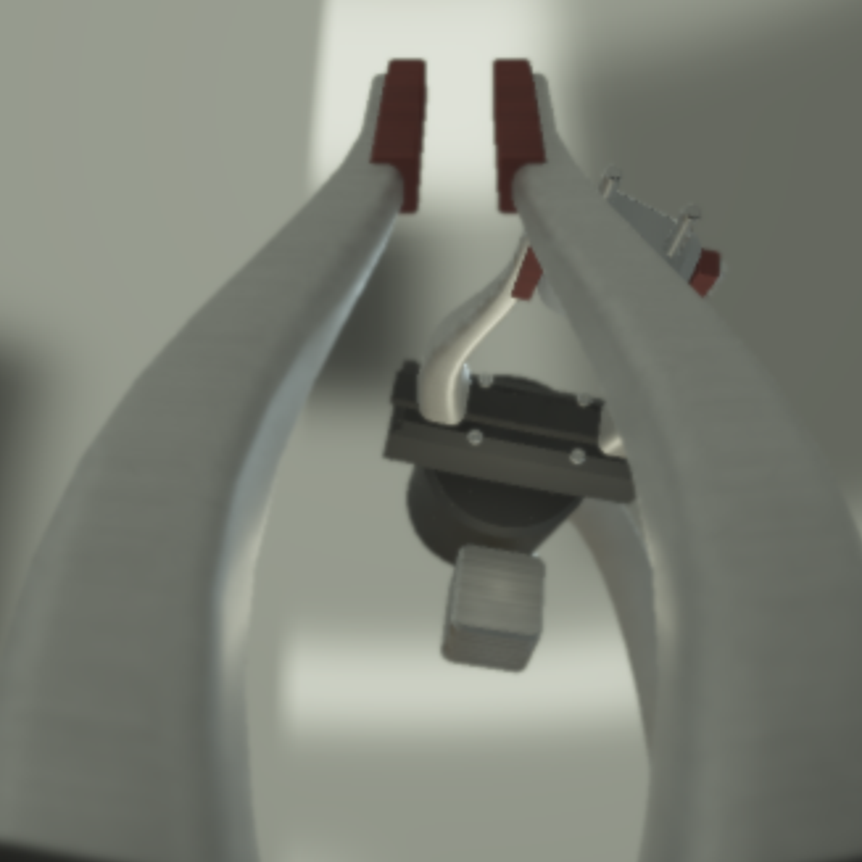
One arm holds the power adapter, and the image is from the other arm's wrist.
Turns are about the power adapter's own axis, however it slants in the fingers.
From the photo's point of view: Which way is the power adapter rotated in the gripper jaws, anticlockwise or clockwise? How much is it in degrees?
19° clockwise
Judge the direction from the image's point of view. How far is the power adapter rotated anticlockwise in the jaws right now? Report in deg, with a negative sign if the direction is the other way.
-19
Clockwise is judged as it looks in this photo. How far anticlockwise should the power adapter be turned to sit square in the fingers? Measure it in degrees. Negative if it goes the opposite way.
19
